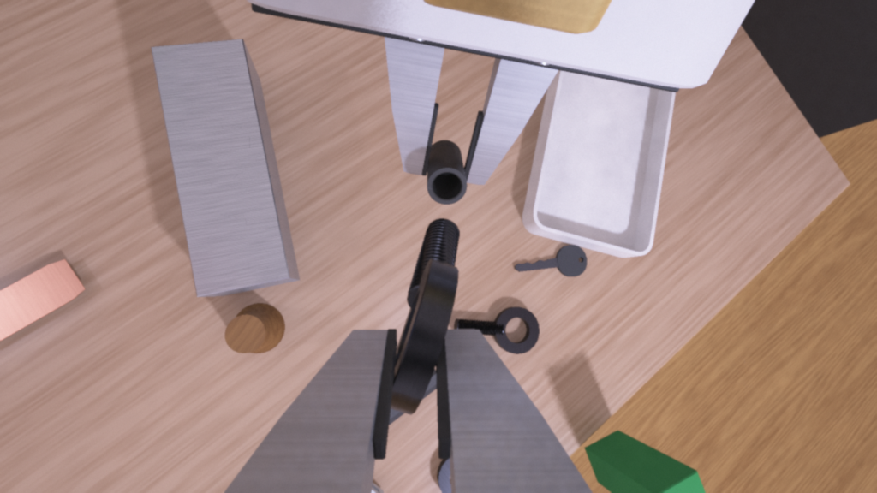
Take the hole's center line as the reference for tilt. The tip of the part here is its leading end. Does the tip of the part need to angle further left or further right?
Further left

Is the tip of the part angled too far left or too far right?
Too far right

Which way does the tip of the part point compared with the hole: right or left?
Right

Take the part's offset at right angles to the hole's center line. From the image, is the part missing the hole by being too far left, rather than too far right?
Yes

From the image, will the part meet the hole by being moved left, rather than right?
No

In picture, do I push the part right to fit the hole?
Yes
